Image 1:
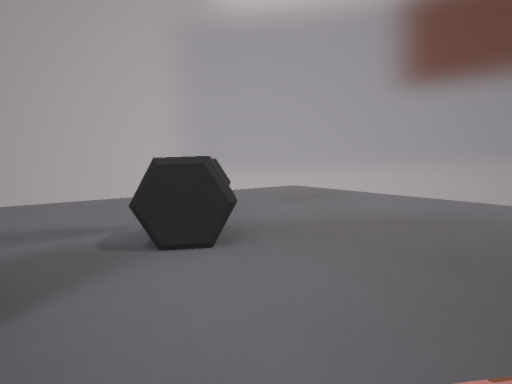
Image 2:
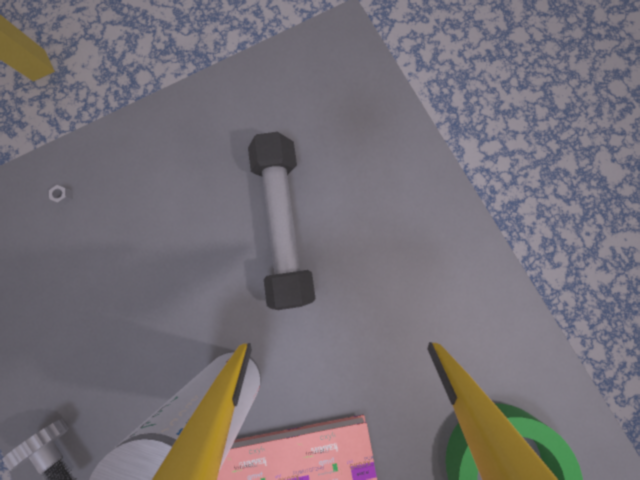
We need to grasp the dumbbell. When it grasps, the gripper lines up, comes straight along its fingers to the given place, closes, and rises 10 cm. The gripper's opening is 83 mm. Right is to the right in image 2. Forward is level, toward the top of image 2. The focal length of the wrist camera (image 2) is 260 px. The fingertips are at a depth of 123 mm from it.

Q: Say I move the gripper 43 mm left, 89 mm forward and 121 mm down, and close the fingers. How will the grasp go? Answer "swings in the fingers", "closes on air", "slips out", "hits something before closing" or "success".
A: success
